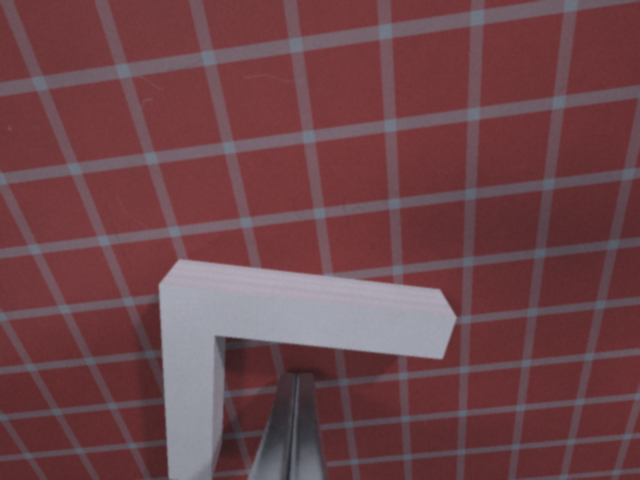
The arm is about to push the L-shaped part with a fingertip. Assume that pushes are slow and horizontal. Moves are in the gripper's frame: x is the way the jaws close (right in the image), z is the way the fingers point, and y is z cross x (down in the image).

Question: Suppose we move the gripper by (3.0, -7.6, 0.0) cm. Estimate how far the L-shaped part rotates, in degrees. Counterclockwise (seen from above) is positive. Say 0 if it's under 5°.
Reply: 32
